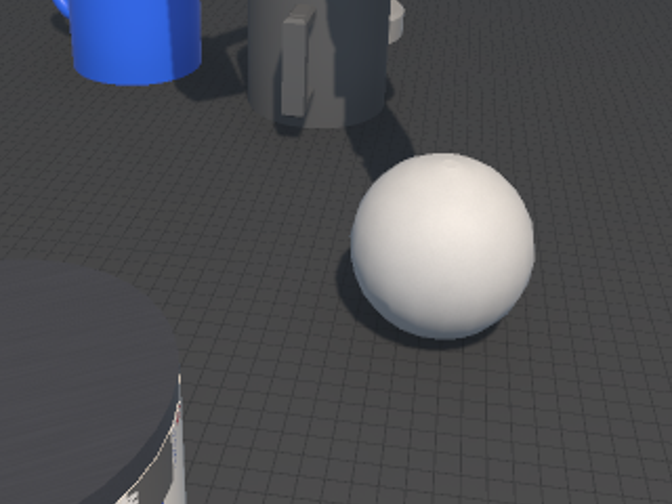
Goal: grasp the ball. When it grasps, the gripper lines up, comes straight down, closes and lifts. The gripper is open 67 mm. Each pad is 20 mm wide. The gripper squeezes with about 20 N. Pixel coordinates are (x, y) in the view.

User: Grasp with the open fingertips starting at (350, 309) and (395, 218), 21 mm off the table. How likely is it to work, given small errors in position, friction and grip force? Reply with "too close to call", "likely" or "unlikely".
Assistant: too close to call
